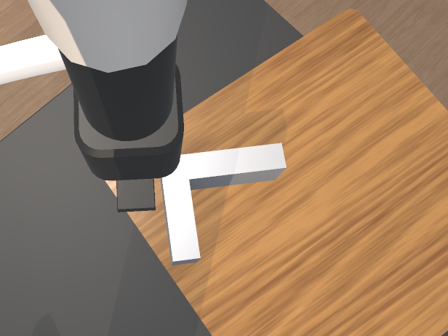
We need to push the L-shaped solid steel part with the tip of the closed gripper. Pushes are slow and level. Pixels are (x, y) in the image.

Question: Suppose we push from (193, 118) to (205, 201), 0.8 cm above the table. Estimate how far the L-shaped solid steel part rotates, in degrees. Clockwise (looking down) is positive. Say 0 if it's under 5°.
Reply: 0
